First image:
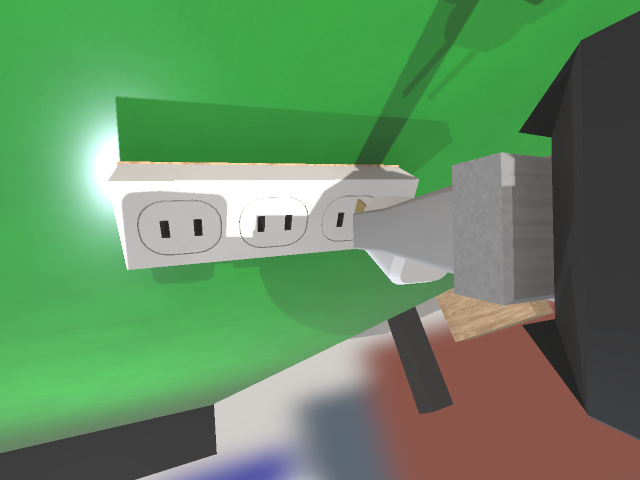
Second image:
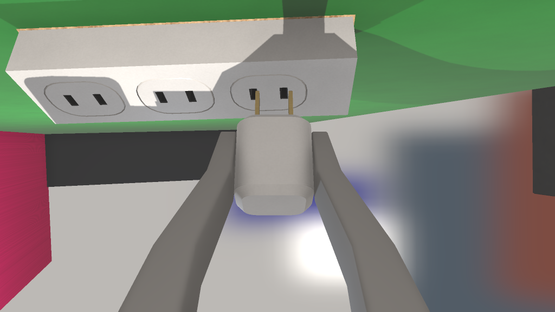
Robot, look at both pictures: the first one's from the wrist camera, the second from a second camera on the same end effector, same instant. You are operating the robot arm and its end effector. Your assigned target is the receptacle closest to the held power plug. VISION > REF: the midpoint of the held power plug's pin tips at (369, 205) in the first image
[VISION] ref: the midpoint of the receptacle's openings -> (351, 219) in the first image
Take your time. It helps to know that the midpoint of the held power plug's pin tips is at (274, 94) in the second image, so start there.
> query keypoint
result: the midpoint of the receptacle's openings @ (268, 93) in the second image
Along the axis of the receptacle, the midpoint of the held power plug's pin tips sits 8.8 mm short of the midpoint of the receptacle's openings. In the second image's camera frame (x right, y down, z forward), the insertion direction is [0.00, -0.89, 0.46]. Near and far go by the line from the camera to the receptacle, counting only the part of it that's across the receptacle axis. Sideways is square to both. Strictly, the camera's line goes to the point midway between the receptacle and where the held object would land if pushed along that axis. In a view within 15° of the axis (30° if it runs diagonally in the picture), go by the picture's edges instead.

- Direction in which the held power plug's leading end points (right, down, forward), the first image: [-0.33, -0.48, 0.82]
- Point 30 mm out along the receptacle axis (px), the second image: (268, 157)
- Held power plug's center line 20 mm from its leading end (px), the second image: (274, 139)
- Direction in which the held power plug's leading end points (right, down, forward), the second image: [0.00, -0.89, 0.46]
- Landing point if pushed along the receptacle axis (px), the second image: (274, 76)
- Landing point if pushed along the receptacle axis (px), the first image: (360, 198)
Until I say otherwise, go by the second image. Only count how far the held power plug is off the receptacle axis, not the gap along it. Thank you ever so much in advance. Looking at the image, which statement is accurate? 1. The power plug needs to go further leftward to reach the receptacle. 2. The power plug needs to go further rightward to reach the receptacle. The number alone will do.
1
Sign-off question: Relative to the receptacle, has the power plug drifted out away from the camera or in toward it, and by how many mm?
In toward the camera, 11.7 mm
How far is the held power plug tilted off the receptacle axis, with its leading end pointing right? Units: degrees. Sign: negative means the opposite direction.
0
